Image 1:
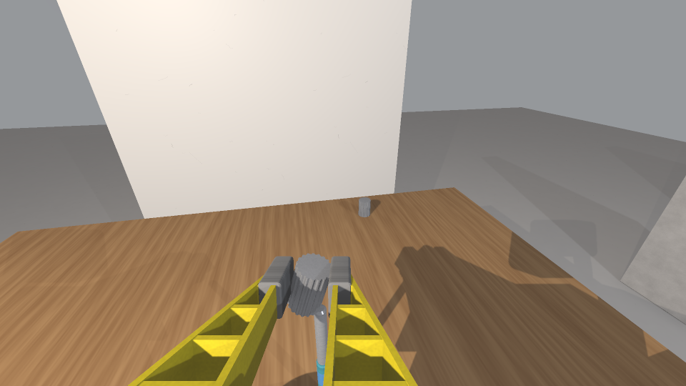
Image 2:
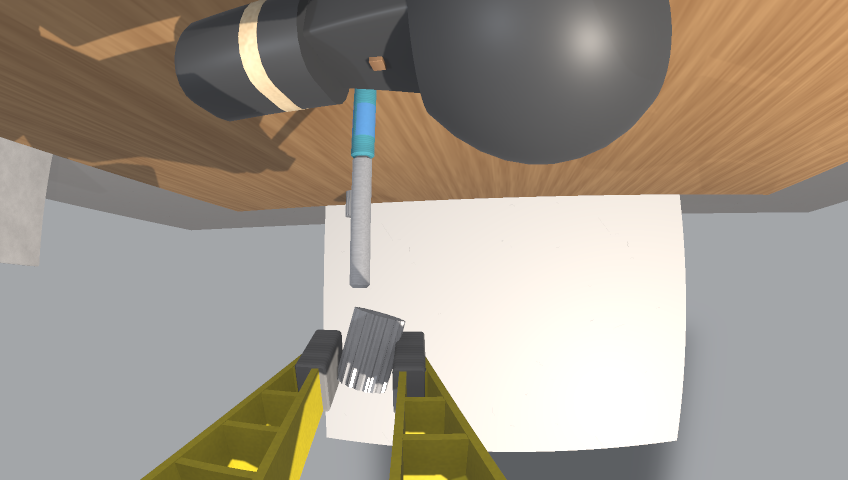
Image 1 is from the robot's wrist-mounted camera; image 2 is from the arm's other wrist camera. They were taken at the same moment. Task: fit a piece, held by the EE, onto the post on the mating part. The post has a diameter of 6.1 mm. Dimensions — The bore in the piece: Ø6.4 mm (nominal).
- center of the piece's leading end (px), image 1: (304, 301)
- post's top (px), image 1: (319, 308)
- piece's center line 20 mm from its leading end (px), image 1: (313, 269)
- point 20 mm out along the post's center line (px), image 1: (317, 275)
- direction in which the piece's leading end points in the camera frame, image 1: [-0.27, 0.85, 0.45]
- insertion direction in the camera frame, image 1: [0.00, 0.89, 0.45]
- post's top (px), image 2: (359, 288)
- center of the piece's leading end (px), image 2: (380, 314)
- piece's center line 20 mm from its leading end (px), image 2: (362, 379)
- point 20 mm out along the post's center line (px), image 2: (360, 354)
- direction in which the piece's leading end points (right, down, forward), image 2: [0.27, -0.95, 0.13]
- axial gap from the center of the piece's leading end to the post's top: 0.0075 m
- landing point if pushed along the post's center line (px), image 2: (380, 288)
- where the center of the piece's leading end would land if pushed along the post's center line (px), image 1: (305, 313)

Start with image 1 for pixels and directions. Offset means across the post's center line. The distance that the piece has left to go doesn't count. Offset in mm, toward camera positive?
1.7 mm

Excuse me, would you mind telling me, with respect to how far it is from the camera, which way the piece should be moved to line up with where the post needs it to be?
Farther from the camera
